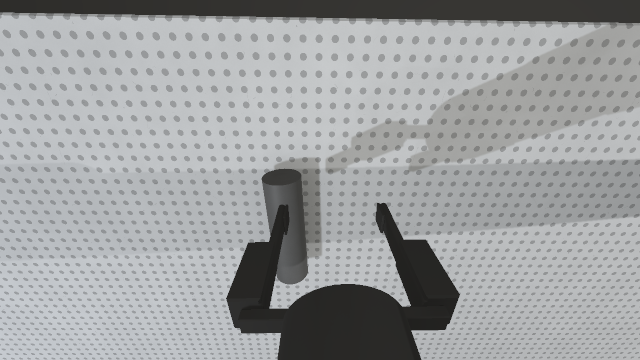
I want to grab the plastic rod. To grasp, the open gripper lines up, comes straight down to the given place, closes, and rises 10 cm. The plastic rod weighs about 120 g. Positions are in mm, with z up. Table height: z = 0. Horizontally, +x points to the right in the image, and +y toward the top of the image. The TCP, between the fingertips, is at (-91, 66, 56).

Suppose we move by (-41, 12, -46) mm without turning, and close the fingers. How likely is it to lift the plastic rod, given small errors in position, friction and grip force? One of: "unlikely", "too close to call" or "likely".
likely

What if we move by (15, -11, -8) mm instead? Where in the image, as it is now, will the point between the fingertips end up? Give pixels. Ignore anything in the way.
(349, 217)

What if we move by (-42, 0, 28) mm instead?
(275, 234)

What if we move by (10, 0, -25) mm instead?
(341, 196)

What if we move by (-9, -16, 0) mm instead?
(321, 227)
